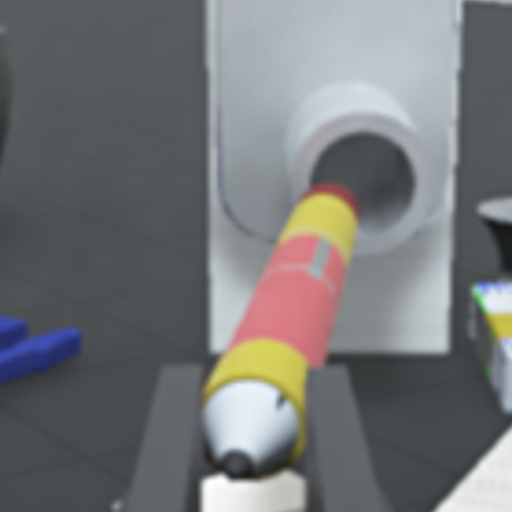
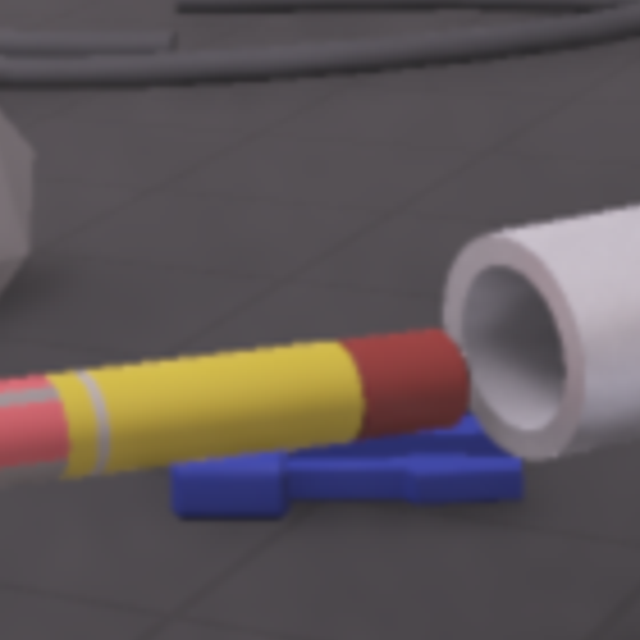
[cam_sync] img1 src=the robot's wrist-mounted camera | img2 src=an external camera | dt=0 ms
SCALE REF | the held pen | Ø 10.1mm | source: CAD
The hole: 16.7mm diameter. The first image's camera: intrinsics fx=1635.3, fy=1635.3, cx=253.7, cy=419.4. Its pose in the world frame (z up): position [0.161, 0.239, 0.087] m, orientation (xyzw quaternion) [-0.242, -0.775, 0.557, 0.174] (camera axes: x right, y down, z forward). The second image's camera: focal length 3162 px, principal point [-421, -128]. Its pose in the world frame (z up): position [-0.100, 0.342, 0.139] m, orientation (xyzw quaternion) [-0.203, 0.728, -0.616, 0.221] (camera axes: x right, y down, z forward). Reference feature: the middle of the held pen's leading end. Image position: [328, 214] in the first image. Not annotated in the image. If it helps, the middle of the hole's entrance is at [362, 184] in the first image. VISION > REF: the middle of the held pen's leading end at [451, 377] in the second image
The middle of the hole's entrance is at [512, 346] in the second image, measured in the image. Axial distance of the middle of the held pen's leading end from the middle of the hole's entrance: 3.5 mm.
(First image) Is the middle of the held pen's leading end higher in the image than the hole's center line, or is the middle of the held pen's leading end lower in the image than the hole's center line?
Lower

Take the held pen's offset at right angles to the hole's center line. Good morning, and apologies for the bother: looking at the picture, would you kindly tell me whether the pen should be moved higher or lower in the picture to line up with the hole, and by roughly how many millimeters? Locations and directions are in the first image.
Higher, by 4 mm

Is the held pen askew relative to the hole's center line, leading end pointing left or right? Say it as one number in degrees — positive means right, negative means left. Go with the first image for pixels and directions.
6

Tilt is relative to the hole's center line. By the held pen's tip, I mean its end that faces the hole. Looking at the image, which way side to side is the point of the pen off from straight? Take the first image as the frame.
Right

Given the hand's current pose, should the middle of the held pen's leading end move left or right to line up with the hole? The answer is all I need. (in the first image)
Right

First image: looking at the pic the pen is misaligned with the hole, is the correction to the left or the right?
to the right

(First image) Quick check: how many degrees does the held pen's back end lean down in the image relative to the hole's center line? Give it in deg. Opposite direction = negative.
-2

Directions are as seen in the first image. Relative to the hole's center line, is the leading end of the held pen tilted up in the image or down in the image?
Down

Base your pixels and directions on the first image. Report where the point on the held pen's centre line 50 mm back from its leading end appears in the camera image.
[303, 281]

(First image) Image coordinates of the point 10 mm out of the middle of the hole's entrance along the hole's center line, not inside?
[366, 196]

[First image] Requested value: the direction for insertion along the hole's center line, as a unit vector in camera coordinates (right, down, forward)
[0.00, -0.32, 0.95]

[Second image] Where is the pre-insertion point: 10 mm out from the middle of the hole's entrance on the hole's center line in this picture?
[428, 363]

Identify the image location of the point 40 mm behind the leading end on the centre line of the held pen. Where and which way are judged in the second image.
[86, 423]

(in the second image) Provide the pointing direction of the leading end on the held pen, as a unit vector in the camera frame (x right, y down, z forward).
[0.97, -0.07, 0.24]

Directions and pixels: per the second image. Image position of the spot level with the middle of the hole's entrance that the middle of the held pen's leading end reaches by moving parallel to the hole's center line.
[480, 371]

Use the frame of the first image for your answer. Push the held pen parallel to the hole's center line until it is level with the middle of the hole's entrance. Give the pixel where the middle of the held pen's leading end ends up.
[327, 210]

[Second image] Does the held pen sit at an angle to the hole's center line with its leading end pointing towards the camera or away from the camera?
Towards

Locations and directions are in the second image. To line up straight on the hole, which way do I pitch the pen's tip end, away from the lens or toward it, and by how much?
Away from the lens, 5°

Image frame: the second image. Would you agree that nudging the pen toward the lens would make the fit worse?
No

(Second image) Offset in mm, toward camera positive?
-7 mm
